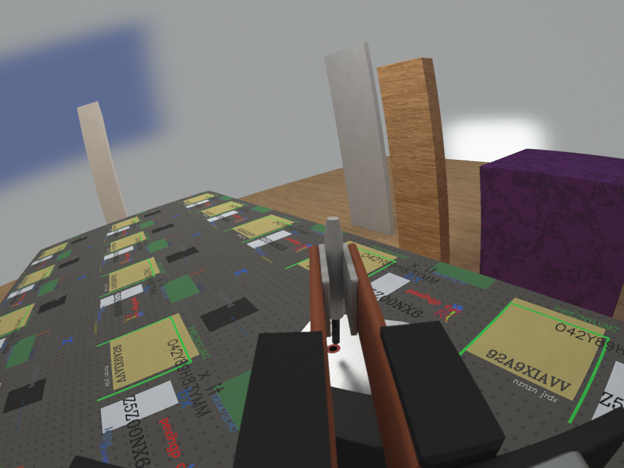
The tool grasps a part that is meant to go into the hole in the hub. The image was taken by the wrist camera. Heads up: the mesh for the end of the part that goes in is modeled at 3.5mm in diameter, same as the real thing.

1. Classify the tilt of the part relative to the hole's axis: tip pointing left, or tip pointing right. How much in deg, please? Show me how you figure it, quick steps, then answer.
Tip at (335, 342)
50 mm back along its center line: (333, 229)
If it were straight, that would be at (316, 232)
The difference has a component of 17.4 px right
At about 2.82 px/mm, that's 17.4 / 2.82 = 6.2 mm
Its top leans asin(6.2 / 50) = 7° that way, so its tip points left
Final answer: 7 deg left
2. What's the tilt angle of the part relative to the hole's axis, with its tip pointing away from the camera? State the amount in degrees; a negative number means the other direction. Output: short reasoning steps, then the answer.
Tip at (335, 342)
50 mm back along its center line: (333, 229)
If it were straight, that would be at (316, 232)
The difference has a component of 0.6 px farther from the camera
At about 0.95 px/mm, that's 0.6 / 0.95 = 0.6 mm
Its top leans asin(0.6 / 50) = 1° that way, so its tip points closer to the camera
Final answer: -1
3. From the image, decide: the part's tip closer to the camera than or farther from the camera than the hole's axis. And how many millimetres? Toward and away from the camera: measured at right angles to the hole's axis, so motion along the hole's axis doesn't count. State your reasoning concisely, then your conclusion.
Tip at (335, 342), hole at (333, 348)
Gap along the axis ≈ 5.9 mm
Pushed straight in, it lands at (337, 353)
Its miss has a component of 5.2 px closer to the camera
Scale that way ≈ 1.46 px/mm
Offset = 5.2 / 1.46 = 3.6 mm
Final answer: 3.6 mm closer
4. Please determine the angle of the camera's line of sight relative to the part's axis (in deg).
52
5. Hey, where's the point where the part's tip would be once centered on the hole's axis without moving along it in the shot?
(331, 338)
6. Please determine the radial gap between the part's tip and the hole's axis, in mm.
3.9
